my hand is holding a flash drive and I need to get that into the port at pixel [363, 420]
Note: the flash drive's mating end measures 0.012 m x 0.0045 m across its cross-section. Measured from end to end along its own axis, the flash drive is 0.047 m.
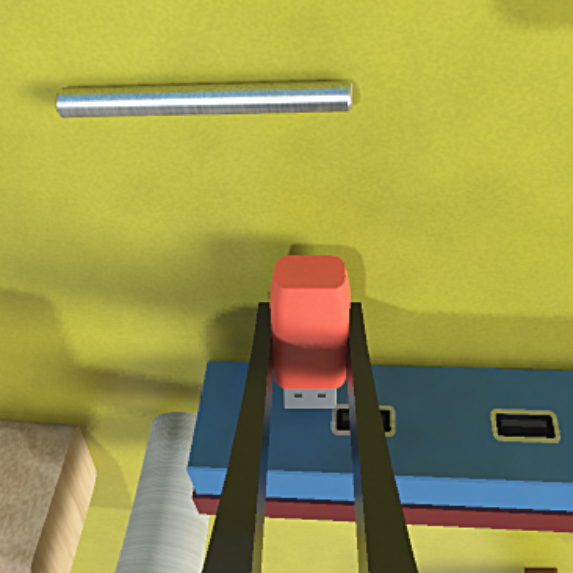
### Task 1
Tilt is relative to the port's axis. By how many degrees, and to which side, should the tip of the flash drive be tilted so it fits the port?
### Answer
4.8° to the right
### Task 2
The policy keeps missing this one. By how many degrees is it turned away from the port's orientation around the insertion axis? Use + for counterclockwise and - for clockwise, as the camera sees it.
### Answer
4.1°
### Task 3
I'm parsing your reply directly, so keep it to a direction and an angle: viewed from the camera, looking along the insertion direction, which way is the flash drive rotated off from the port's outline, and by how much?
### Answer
counterclockwise 4.1°
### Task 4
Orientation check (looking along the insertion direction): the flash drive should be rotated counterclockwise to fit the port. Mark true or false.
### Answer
False
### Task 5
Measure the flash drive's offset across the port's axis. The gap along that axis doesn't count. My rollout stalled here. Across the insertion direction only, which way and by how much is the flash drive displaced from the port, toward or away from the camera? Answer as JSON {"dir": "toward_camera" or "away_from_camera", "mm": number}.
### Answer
{"dir": "away_from_camera", "mm": 5}
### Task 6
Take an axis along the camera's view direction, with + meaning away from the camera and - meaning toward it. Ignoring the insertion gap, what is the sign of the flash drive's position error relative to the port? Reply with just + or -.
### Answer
+
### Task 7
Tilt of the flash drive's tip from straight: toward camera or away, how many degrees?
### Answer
Toward, 2.0°
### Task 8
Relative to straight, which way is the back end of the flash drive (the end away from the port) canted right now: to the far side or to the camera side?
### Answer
Far side
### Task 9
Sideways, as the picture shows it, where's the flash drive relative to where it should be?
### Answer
Too far left
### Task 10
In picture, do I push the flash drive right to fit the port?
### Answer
Yes
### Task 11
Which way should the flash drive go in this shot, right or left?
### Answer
It should go right.
